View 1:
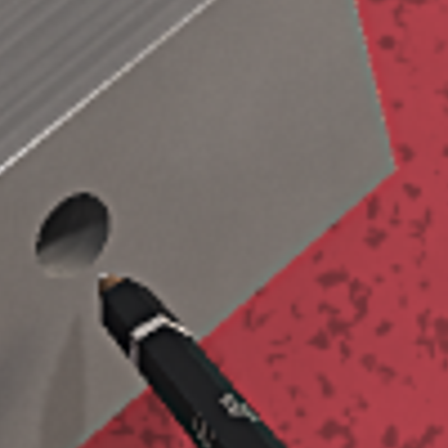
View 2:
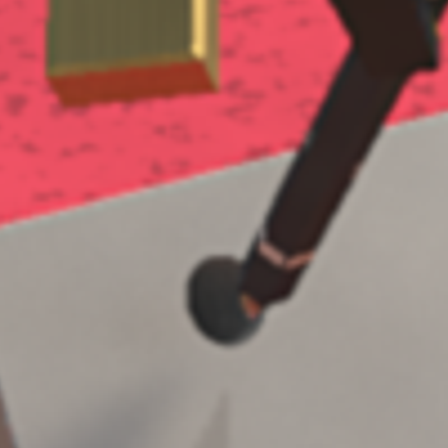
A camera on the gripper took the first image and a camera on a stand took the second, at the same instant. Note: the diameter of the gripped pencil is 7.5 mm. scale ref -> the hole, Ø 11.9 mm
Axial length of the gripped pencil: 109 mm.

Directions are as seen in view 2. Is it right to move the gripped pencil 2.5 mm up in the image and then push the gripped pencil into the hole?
No. Swing the gripped pencil's back end 17° down in the image and 15° farther from the camera, pivoting on its leading end. Then make that move, and push it straight in.
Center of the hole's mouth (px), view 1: (73, 236)
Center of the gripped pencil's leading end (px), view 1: (101, 276)
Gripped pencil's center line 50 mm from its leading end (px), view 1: (237, 443)
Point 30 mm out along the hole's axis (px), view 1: (225, 337)
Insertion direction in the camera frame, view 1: [-0.67, -0.50, 0.54]
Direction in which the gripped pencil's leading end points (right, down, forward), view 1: [-0.37, -0.48, 0.80]
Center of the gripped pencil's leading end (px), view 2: (249, 313)
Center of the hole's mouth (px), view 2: (225, 300)
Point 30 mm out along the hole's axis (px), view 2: (359, 252)
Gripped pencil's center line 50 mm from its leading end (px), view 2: (338, 141)
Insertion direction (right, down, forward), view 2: [-0.42, 0.18, 0.89]
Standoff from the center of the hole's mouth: 6.1 mm
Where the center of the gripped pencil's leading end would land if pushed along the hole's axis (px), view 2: (223, 322)
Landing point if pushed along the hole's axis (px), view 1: (72, 256)
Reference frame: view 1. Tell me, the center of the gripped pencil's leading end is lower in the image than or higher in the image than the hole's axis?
Lower
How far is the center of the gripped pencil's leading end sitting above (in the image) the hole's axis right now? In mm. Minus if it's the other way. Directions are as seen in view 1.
-2.2
